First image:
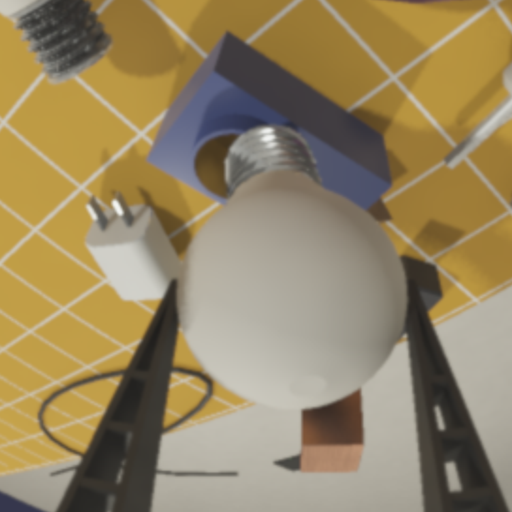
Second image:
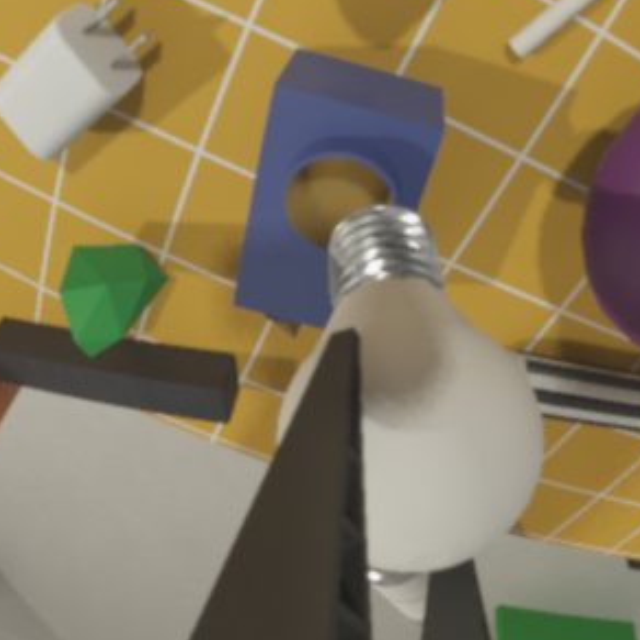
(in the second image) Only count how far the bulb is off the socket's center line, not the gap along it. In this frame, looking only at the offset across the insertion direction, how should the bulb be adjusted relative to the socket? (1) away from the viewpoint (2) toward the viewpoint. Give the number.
2
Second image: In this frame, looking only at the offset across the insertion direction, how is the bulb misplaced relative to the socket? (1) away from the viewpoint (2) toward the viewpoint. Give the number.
1
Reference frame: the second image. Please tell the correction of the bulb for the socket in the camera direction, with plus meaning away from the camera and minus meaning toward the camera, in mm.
-6 mm
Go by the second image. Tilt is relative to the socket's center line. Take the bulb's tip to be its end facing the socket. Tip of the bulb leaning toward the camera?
Yes
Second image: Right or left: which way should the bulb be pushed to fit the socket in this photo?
It should be pushed to the left.
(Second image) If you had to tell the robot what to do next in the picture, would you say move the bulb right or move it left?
I'd say move it left.
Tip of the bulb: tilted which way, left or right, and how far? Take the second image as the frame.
10° to the left
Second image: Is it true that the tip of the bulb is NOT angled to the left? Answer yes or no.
no
